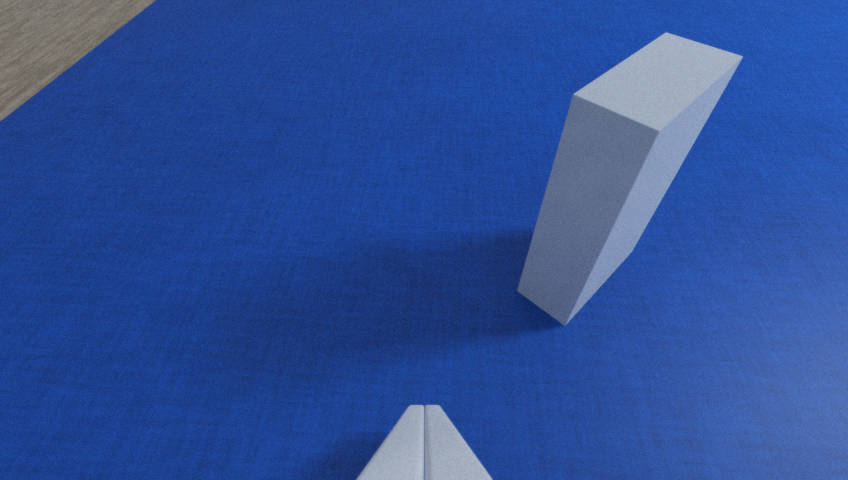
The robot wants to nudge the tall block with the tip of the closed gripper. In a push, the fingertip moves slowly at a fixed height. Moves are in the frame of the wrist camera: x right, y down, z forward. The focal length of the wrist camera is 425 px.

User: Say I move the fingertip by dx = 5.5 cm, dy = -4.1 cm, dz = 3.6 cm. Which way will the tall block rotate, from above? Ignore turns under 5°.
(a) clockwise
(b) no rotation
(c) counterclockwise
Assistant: b

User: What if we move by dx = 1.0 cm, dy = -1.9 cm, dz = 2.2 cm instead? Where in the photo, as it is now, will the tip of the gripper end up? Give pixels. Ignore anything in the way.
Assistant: [453, 333]

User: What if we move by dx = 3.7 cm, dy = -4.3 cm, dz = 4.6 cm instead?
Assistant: [512, 262]

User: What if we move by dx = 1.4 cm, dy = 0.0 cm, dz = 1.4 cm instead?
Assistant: [466, 395]

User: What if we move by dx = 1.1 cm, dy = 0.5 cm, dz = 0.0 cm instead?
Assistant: [459, 427]

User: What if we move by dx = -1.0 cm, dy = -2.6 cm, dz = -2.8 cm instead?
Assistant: [382, 352]
